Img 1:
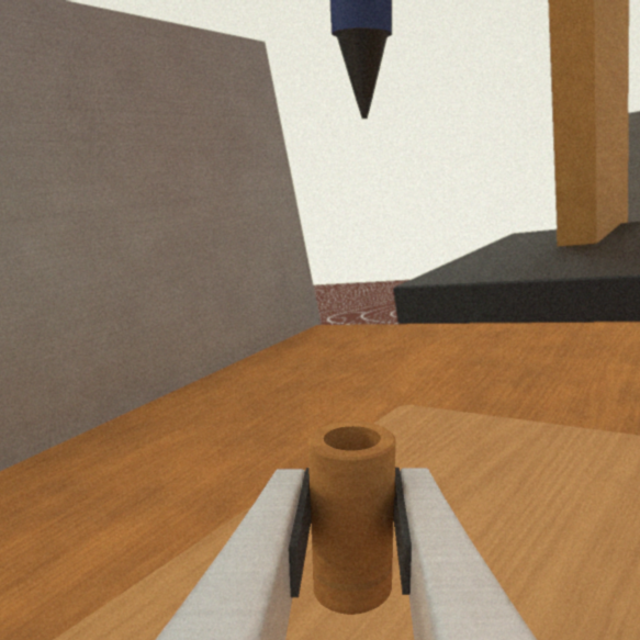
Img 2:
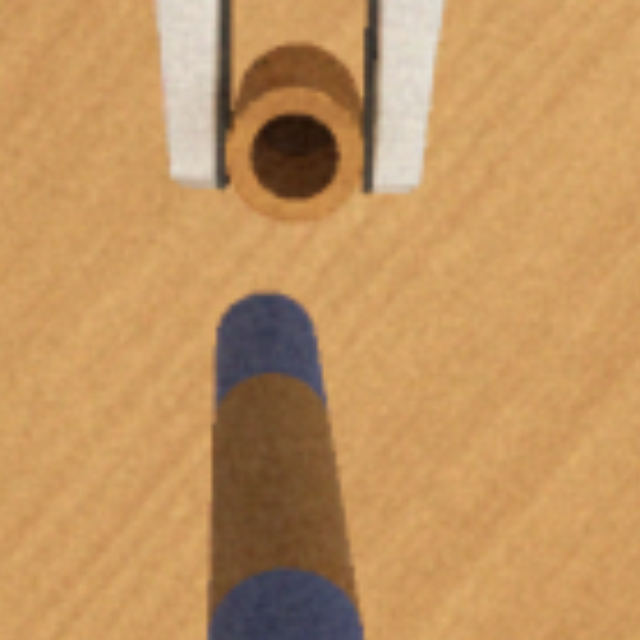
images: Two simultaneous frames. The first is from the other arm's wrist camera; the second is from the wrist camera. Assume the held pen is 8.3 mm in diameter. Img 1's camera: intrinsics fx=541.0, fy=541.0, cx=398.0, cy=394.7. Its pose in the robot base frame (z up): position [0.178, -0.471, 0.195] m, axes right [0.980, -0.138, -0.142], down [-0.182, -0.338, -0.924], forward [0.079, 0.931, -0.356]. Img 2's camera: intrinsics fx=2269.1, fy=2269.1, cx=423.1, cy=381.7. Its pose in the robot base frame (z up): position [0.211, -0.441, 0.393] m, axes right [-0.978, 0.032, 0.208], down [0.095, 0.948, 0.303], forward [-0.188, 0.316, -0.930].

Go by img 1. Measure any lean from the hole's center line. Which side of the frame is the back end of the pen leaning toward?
Left
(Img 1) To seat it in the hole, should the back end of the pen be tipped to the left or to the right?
right
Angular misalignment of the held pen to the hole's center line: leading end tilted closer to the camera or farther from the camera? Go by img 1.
Farther
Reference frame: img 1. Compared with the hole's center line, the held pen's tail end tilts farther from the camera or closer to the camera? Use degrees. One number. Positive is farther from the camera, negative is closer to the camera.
-3
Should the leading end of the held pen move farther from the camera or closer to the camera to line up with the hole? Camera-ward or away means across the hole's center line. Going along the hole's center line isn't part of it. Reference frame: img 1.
Closer
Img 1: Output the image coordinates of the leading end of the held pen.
(364, 118)
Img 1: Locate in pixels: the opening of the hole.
(352, 437)
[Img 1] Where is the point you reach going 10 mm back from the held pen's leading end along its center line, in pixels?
(362, 36)
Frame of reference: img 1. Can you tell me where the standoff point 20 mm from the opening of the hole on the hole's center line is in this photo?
(351, 321)
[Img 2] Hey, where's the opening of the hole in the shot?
(294, 156)
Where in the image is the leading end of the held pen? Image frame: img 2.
(264, 313)
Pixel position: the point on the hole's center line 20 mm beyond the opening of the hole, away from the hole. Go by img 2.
(292, 198)
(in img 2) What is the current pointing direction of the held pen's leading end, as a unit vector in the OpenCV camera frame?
[-0.08, -0.25, 0.97]
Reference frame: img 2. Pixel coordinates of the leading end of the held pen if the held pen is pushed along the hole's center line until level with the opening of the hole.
(276, 191)
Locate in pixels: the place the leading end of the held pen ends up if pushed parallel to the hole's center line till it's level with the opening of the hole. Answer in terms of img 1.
(363, 428)
